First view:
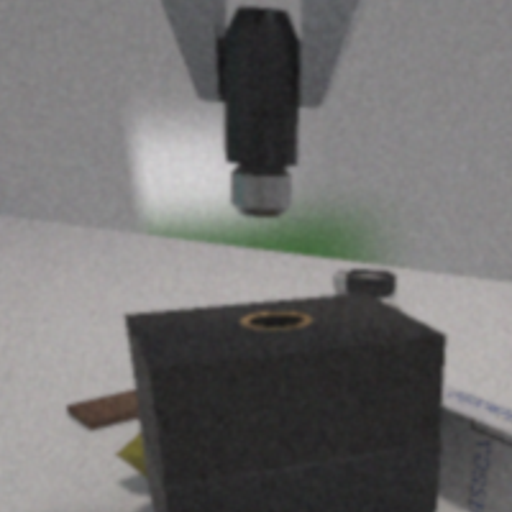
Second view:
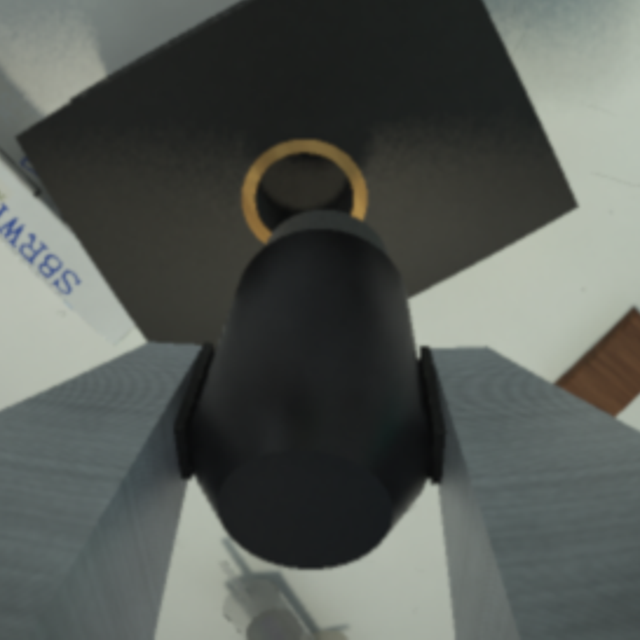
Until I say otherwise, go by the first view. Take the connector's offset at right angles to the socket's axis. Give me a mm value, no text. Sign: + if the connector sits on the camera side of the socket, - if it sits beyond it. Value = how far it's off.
0.9
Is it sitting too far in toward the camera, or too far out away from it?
Too far in toward the camera
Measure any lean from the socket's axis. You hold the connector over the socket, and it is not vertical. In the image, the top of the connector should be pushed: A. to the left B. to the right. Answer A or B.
A
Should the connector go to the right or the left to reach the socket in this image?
The right
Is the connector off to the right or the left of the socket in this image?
The left
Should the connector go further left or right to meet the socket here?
right
